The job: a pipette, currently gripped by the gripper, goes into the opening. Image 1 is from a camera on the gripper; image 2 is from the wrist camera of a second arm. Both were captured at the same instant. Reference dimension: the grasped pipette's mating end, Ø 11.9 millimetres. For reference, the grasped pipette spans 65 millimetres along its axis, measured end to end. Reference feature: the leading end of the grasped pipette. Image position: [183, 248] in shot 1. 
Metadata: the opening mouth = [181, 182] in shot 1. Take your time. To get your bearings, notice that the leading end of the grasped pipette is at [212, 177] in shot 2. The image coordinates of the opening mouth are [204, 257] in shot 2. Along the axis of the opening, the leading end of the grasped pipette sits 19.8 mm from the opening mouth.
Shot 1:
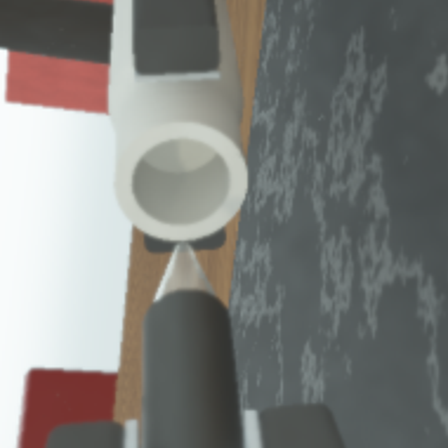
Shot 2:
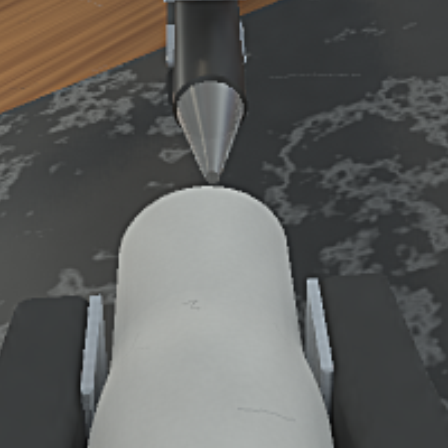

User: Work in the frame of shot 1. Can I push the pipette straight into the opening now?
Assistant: Yes. It's lined up and straight, so slide it straight in.
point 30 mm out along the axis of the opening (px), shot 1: [186, 271]
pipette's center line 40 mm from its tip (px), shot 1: [190, 403]
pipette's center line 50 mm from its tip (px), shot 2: [207, 35]
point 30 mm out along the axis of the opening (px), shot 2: [200, 145]
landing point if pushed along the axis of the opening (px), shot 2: [216, 254]
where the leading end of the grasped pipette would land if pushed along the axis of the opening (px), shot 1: [179, 191]
